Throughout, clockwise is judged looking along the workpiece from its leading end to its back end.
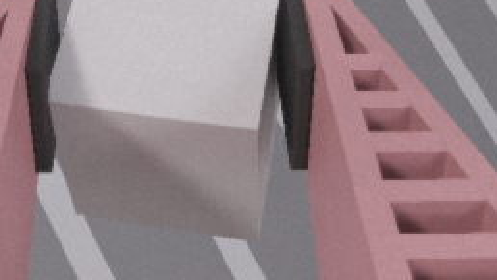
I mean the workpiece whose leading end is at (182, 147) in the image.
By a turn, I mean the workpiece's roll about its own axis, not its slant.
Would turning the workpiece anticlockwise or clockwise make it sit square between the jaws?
clockwise
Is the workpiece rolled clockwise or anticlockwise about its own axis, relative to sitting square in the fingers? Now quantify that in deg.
anticlockwise, 11.4 degrees
